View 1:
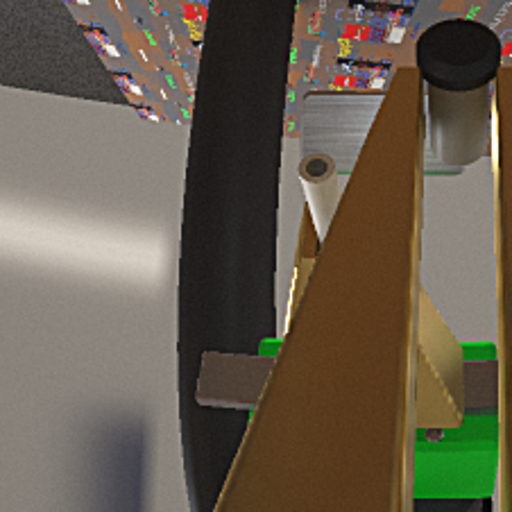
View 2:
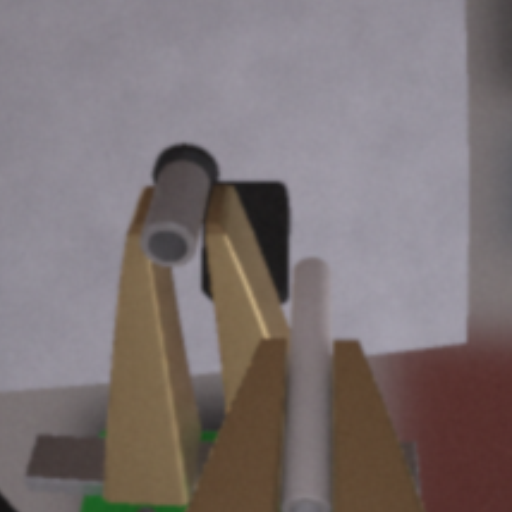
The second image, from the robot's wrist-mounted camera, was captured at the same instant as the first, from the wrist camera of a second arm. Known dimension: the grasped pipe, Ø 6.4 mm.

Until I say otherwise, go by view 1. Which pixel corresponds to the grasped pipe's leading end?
[316, 167]

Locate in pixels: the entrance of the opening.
[458, 143]

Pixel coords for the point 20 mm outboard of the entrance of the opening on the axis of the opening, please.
[459, 205]

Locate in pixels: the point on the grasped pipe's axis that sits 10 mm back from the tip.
[324, 198]

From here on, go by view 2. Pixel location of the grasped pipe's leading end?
[312, 272]

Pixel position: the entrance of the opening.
[167, 246]

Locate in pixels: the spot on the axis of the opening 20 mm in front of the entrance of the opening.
[147, 328]

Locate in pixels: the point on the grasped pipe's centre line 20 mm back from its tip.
[310, 357]

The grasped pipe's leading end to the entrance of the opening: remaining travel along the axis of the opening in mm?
2.0 mm

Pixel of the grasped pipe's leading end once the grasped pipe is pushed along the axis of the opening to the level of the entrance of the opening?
[312, 264]

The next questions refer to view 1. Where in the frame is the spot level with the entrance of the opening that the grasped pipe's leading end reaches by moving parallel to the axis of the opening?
[314, 160]

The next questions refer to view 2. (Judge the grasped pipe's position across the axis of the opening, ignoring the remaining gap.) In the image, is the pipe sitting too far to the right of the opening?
Yes

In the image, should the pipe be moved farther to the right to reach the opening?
No

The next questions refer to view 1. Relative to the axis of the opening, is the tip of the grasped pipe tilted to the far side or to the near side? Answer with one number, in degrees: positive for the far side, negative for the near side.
0
